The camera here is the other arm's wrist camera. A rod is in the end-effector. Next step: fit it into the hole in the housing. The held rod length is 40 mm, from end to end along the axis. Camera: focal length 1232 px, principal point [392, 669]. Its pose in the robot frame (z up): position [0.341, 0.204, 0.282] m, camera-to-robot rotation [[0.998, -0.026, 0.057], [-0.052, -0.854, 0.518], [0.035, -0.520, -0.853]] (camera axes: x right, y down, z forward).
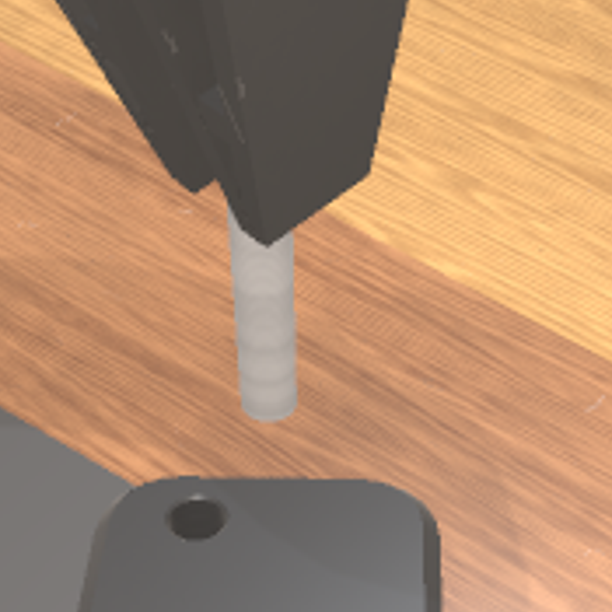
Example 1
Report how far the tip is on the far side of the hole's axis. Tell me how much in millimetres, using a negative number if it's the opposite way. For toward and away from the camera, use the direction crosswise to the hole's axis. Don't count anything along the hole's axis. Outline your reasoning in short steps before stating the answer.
Tip at [268, 402], hole at [196, 517]
Gap along the axis ≈ 7.7 mm
Pushed straight in, it lands at [274, 476]
Its miss has a component of 34.0 px away from the camera
Scale that way ≈ 8.62 px/mm
Offset = 34.0 / 8.62 = 3.9 mm
Final answer: 3.9

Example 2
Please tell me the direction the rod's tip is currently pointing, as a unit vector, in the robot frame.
[-0.01, -0.06, -1.00]

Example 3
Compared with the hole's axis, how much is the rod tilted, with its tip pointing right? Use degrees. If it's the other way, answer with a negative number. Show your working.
Tip at [268, 402]
10 mm back along its center line: [263, 295]
If it were straight, that would be at [260, 290]
The difference has a component of 2.6 px right
At about 14.17 px/mm, that's 2.6 / 14.17 = 0.2 mm
Its rear end leans asin(0.2 / 10) = 1° that way, so its tip points left
Final answer: -1

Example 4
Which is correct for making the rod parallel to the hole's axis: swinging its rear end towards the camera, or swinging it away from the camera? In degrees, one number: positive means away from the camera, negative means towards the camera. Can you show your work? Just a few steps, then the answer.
If it were straight, the rod would be seen about 51° from end-on
It's seen about 47° from end-on
Its rear end leans 51 - 47 = 4° towards the camera, so its tip points away from the camera
Final answer: 4

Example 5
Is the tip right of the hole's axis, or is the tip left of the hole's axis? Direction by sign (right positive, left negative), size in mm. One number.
6.6

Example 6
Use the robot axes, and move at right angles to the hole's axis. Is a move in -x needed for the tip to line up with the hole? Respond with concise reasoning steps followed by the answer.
Move right ≈ -6.6 mm, along [1.00, 0.10, 0.00]
Move away from the camera ≈ -3.9 mm, along [-0.10, 0.99, -0.12]
x: -6.6 × 1.0 + -3.9 × -0.1 = -6.2 mm
Final answer: Yes

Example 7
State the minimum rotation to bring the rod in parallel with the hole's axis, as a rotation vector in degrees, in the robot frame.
[-3, -1, 0]
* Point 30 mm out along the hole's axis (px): [144, 162]
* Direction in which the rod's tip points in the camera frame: [-0.05, 0.57, 0.82]
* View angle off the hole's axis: 46°
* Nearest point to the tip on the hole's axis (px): [185, 443]
